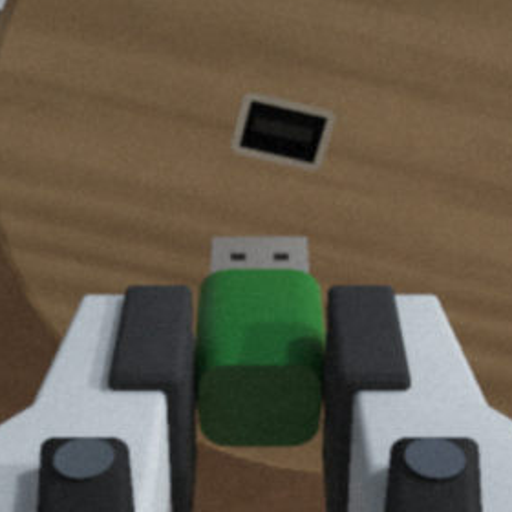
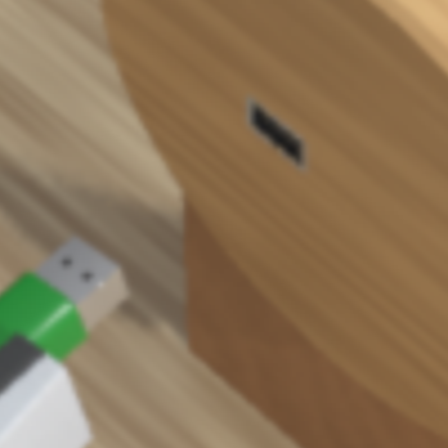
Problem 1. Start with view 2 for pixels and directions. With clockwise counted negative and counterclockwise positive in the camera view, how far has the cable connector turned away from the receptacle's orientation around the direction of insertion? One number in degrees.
+14°
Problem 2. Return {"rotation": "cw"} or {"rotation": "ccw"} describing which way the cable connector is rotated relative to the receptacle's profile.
{"rotation": "ccw"}
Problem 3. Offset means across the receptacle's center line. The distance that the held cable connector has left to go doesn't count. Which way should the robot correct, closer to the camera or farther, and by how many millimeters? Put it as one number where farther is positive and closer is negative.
-2 mm
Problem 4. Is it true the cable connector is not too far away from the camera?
No
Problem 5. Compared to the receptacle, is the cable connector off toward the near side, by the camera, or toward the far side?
Toward the far side, 2 mm.
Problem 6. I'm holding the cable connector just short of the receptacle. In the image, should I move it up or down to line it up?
down
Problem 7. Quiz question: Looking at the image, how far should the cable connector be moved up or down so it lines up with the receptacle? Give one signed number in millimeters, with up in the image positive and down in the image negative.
-3 mm
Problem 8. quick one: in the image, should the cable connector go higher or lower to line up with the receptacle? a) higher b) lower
b
